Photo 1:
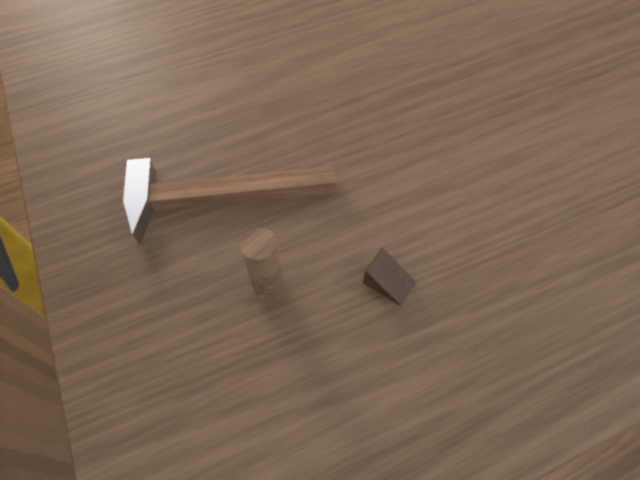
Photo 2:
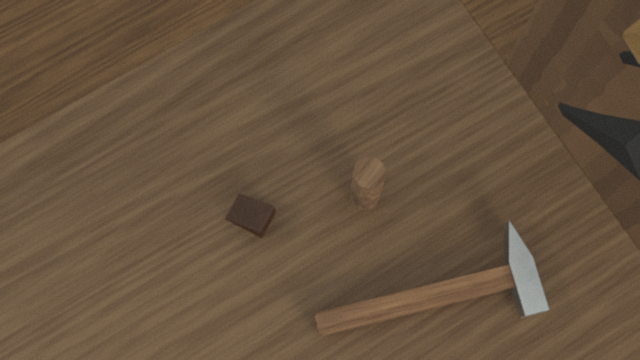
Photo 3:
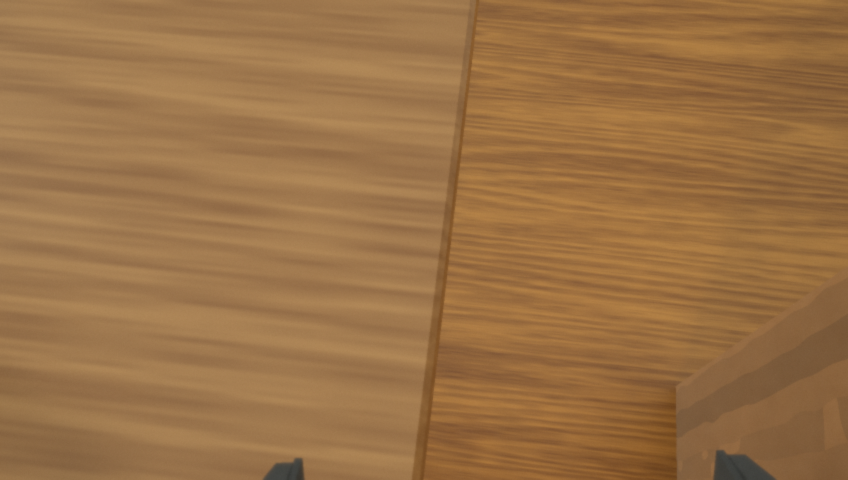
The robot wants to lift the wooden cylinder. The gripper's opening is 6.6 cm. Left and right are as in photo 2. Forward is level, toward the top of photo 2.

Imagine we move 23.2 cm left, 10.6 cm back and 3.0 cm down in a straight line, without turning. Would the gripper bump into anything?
Yes
